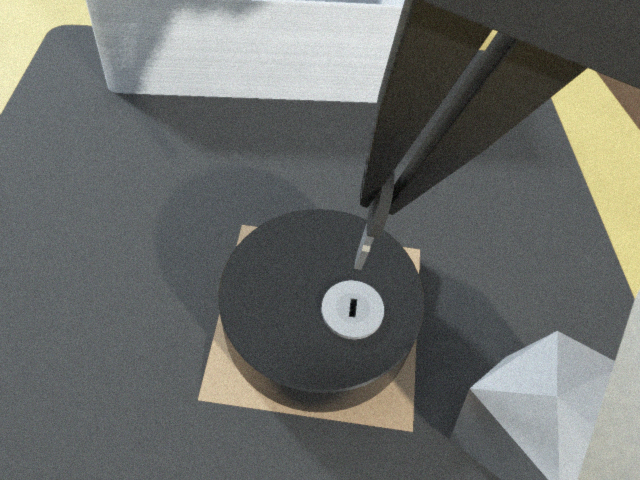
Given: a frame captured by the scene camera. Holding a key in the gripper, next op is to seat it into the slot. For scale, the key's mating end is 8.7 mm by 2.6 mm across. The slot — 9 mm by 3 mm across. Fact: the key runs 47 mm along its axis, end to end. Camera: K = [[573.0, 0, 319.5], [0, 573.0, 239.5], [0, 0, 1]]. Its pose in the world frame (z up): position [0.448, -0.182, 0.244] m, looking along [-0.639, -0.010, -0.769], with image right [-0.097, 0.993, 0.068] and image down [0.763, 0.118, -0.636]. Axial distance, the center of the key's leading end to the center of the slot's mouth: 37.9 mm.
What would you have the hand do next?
Tilt the key's back end 4° left and 10° to the near side, pivoting on its tip. Shift the key 1.6 mm right and 2.0 mm to the far side. Then slide it straight in.
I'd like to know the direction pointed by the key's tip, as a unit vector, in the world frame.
[0.05, -0.09, -0.99]
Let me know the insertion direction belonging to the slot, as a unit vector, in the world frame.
[-0.11, 0.00, -0.99]
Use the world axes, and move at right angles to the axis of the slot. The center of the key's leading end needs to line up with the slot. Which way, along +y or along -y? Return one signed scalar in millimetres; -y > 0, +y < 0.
-1.9
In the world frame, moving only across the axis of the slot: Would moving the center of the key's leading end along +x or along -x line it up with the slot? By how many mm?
-x, 1.8 mm
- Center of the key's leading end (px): x=358, y=266
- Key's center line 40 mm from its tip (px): x=383, y=190
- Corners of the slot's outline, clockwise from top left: x=350, y=298, x=357, y=299, x=355, y=317, x=348, y=316
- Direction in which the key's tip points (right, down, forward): [-0.16, 0.66, 0.74]
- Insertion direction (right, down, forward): [-0.05, 0.55, 0.83]
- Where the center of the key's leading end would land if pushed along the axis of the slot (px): x=348, y=311
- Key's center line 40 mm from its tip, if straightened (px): x=371, y=202
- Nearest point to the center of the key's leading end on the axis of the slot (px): x=363, y=263
